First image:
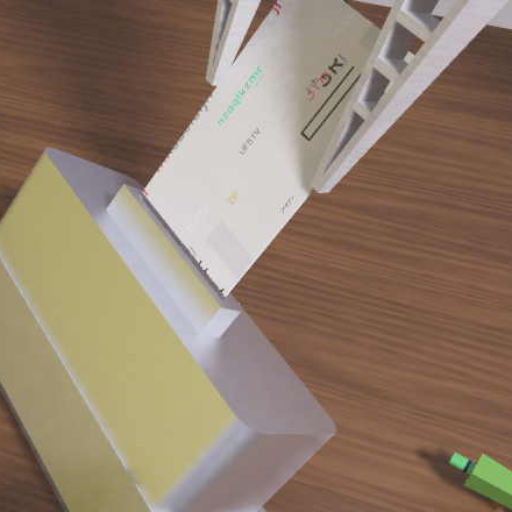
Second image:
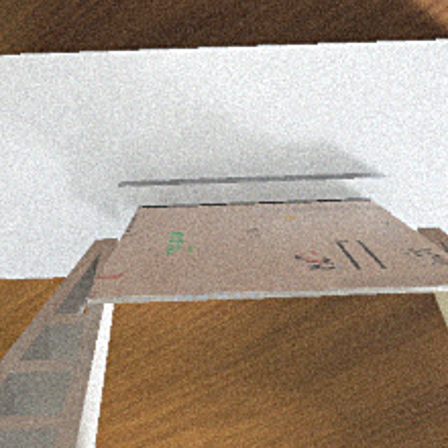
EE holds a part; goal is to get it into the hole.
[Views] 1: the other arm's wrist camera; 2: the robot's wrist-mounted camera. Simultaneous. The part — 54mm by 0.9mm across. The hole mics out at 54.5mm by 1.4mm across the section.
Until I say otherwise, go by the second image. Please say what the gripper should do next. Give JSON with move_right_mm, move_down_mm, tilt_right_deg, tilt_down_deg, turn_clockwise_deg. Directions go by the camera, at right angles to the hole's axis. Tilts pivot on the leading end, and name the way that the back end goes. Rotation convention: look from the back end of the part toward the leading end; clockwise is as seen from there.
{"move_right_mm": 0.0, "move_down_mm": 0.0, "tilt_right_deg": 0, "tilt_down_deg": 0, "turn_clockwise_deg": 0}
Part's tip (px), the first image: [181, 241]
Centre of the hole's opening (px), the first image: [179, 244]
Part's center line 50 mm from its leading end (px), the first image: [277, 116]
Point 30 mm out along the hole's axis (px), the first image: [234, 172]
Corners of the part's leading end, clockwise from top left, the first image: [143, 195], [145, 195], [223, 293], [222, 293]
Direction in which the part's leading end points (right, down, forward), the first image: [-0.58, 0.71, 0.41]
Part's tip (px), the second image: [255, 205]
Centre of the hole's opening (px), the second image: [254, 205]
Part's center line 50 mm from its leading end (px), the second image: [269, 245]
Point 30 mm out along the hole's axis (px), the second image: [262, 225]
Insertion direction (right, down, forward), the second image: [0.00, 0.05, 1.00]
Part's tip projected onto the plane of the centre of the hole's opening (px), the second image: [254, 205]
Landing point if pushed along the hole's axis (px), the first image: [179, 244]
